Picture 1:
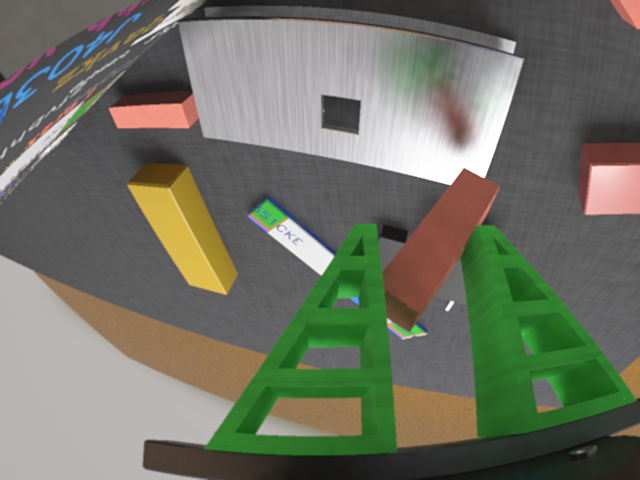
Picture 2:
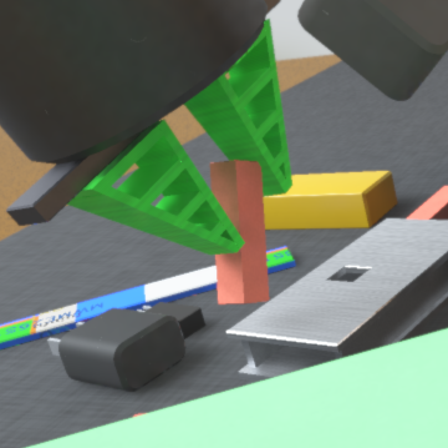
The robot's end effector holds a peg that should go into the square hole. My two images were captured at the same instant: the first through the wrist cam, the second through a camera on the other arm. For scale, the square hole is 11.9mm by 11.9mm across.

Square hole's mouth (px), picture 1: (340, 114)
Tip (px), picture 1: (476, 190)
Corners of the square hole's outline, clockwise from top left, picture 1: (320, 94), (360, 100), (358, 134), (321, 128)
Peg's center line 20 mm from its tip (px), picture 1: (446, 234)
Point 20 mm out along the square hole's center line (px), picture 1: (319, 151)
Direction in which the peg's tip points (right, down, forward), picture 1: [0.64, -0.65, 0.41]
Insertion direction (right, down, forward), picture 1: [0.32, -0.74, 0.59]
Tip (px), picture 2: (244, 302)
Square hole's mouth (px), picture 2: (348, 273)
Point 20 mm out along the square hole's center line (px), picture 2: (336, 222)
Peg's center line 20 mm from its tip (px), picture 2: (240, 240)
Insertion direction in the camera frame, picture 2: [0.16, 0.91, 0.38]
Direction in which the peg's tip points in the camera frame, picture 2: [0.06, 1.00, 0.02]
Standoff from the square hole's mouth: 9.5 mm
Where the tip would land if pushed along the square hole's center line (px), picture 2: (251, 328)
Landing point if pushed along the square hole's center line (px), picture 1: (476, 170)

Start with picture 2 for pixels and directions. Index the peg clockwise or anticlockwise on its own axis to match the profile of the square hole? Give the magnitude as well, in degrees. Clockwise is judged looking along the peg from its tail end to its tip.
0°

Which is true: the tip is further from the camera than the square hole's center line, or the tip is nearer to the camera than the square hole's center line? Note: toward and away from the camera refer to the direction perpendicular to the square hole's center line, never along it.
Nearer

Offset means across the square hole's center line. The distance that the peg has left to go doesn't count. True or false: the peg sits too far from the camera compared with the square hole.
False

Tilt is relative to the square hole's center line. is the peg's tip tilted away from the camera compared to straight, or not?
no

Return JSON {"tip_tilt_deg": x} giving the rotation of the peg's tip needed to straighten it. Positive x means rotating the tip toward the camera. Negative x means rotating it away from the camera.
{"tip_tilt_deg": -19}

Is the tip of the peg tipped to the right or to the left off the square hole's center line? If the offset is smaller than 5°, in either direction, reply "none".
Left

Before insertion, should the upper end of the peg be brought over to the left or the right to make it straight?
left

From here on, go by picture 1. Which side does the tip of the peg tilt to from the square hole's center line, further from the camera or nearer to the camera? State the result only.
Nearer

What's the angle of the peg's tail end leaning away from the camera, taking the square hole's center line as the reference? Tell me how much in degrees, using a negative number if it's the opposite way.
6
